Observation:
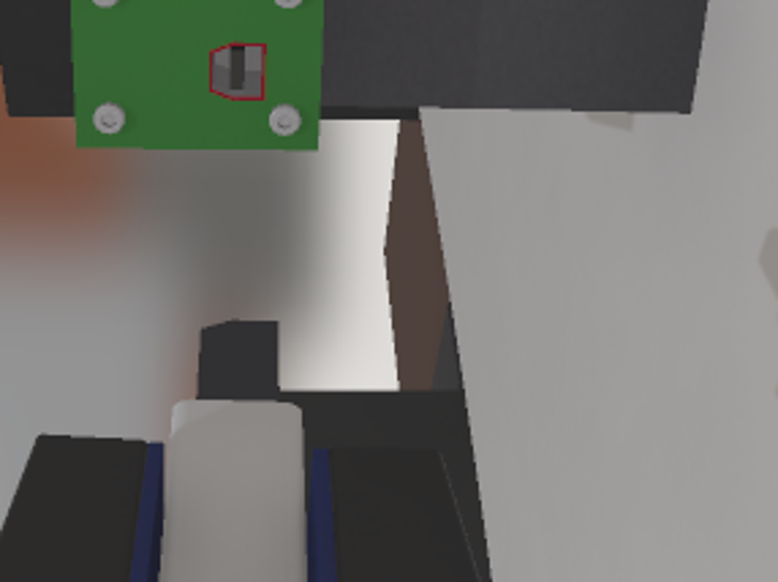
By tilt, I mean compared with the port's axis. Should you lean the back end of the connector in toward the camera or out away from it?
toward

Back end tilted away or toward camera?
away

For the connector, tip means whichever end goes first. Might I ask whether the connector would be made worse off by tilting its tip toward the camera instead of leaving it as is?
Yes
